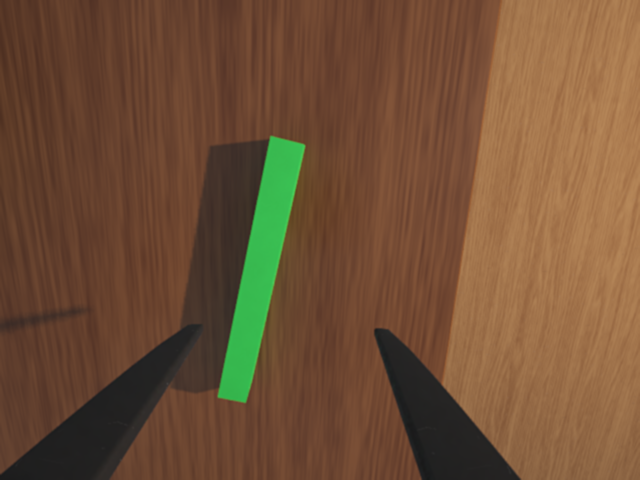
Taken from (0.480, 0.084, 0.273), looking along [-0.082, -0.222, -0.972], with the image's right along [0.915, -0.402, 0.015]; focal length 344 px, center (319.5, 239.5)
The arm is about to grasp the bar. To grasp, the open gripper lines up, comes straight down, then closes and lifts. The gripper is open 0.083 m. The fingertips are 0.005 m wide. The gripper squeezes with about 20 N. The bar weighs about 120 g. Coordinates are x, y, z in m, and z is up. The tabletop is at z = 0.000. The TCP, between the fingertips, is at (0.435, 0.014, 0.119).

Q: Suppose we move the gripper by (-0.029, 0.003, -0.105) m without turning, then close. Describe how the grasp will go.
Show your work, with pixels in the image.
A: Open fingertips: (210, 273) and (316, 276)
Their height above the table: 0.014 m
Way in: clear.
The fingers overlap it by 0.014 m from their tips.
Width at the pads: 0.023 m
Once gripped, the pads press on it about 10° from head-on.
Weight: about 120 g
Center of mass: (259, 275), 0.001 m horizontally from the middle of where it's gripped
The pads can hold that.
Answer: It's held firmly, and lifts cleanly.
